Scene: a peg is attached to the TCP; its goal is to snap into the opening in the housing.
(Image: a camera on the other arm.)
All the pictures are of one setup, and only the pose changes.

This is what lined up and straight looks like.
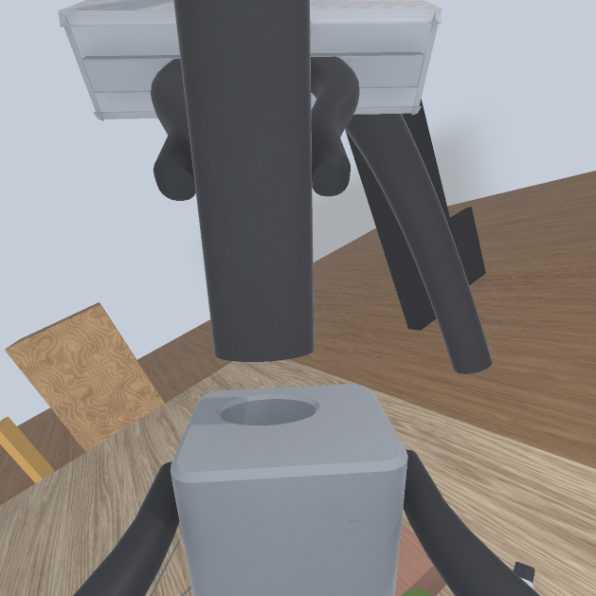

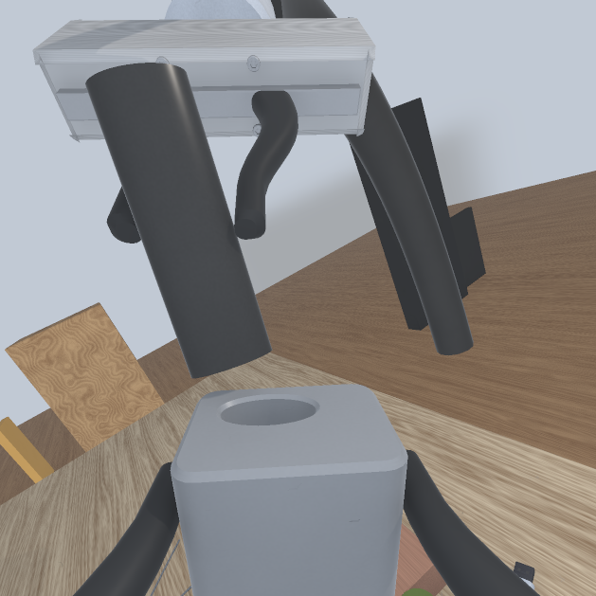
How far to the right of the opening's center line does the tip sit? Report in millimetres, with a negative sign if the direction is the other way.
-8.2
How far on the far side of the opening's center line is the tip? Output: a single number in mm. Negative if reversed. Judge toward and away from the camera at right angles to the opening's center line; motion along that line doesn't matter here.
14.1
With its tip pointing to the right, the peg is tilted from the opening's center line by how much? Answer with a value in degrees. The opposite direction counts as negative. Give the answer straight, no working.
13
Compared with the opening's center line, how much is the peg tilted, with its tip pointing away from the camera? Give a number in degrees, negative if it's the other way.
-10
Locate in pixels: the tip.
(232, 363)

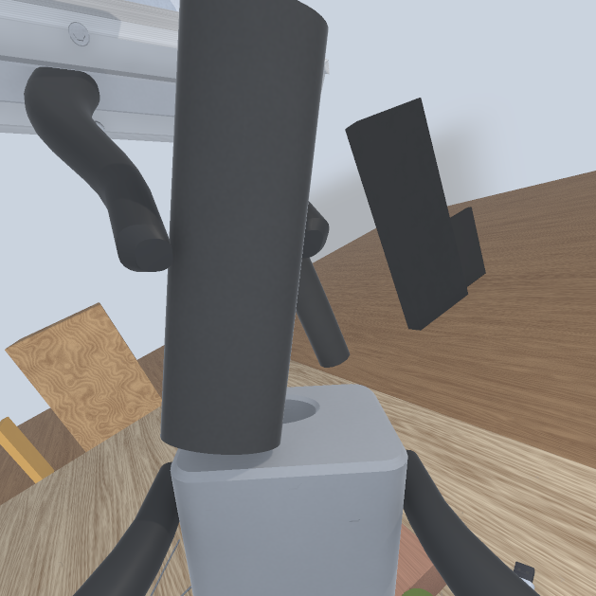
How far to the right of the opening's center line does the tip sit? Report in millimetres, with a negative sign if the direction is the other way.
-10.7
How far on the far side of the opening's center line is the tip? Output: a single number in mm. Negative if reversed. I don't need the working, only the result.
-16.6
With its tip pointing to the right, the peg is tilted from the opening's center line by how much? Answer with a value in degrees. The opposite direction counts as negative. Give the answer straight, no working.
-10
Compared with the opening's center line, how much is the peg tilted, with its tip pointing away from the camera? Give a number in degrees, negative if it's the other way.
-7
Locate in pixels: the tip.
(221, 438)

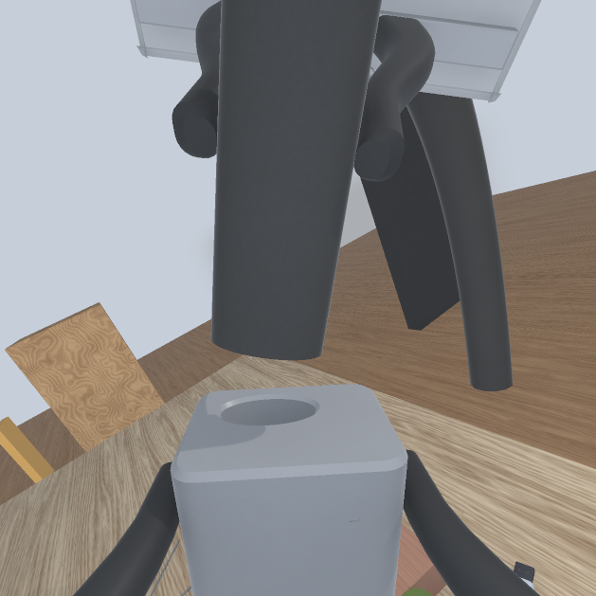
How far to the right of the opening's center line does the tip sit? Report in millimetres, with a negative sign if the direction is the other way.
0.5
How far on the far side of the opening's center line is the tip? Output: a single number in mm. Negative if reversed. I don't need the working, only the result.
-8.2
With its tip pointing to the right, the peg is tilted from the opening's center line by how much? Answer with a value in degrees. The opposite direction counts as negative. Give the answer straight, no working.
-8
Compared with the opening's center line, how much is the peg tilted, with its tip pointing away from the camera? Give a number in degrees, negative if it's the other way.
5
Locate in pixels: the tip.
(266, 345)

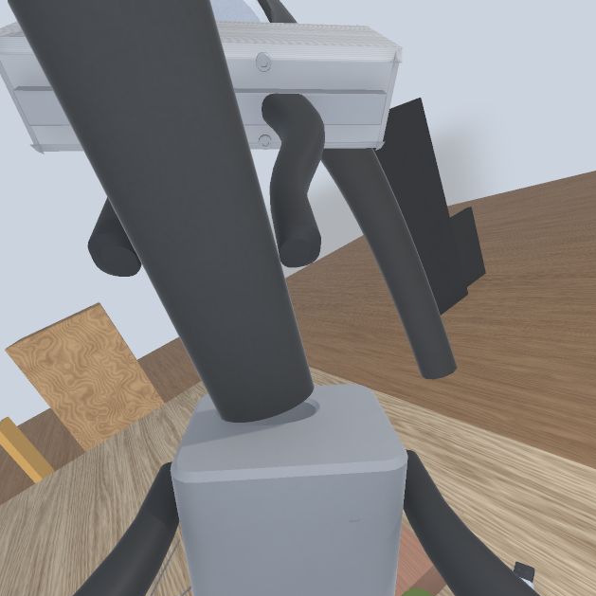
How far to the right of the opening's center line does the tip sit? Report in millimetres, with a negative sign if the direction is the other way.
-0.3
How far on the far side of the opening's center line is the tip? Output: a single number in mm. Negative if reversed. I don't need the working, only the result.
-3.2
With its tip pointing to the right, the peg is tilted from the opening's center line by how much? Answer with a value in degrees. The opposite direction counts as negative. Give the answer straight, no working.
13
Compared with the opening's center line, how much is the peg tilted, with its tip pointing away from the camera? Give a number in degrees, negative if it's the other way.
14
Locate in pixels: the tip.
(266, 398)

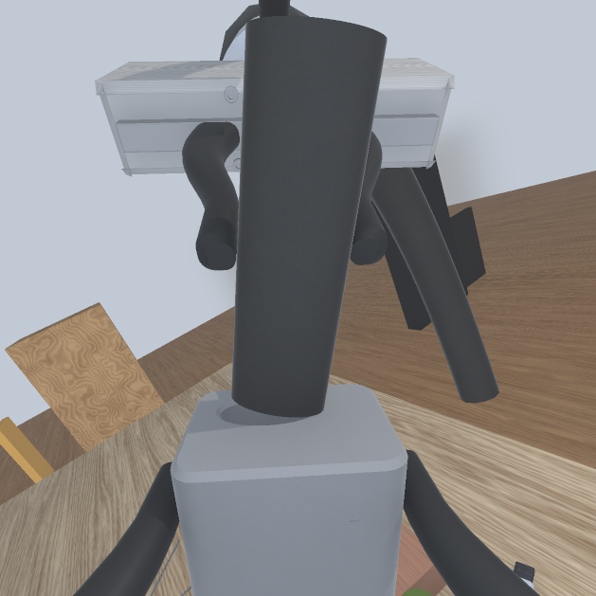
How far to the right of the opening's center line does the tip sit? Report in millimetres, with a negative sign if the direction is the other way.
2.4
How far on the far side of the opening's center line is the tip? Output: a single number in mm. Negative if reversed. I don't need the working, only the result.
0.2
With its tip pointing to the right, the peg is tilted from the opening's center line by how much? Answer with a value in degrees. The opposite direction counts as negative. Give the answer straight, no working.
-7
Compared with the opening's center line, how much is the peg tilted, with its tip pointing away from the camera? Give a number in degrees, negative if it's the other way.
6
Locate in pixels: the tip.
(277, 400)

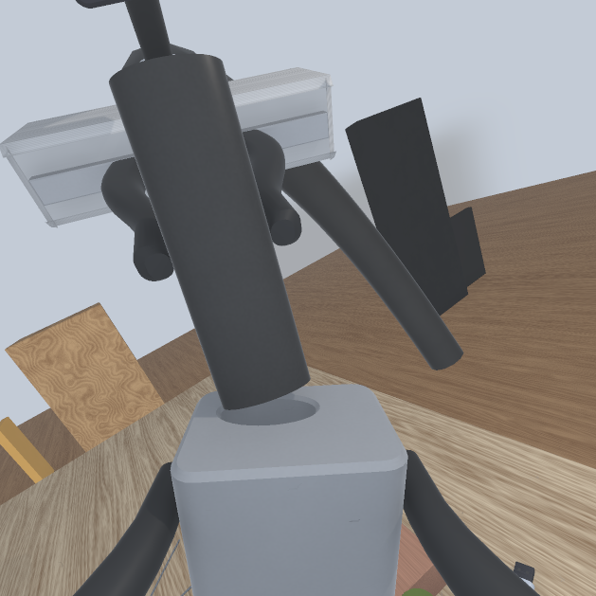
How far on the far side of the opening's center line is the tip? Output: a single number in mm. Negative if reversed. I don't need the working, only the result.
2.7
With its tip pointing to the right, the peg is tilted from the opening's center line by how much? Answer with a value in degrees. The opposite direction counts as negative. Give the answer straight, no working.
13
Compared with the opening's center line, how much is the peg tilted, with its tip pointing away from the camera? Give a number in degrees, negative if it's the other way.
-7
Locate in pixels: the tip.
(267, 392)

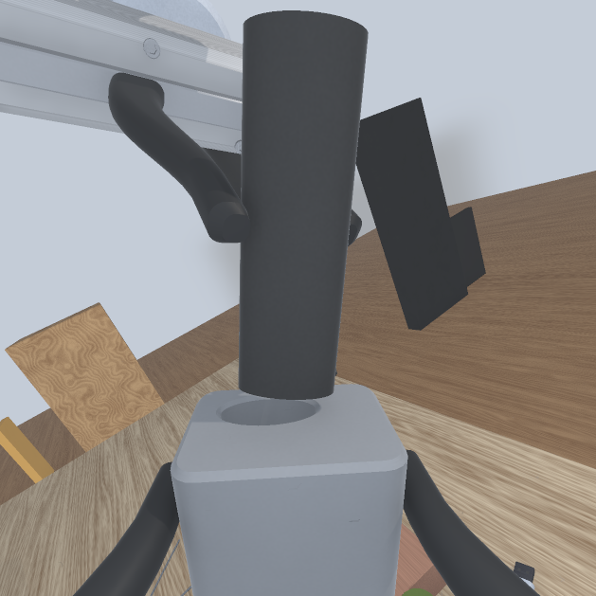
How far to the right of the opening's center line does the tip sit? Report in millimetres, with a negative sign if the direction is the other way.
4.7
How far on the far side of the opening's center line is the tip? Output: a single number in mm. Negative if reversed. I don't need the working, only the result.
-0.4
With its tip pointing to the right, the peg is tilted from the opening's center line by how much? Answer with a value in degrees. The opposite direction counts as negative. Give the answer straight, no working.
-5
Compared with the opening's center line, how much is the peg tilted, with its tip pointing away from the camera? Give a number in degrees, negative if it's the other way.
-3
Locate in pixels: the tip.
(286, 388)
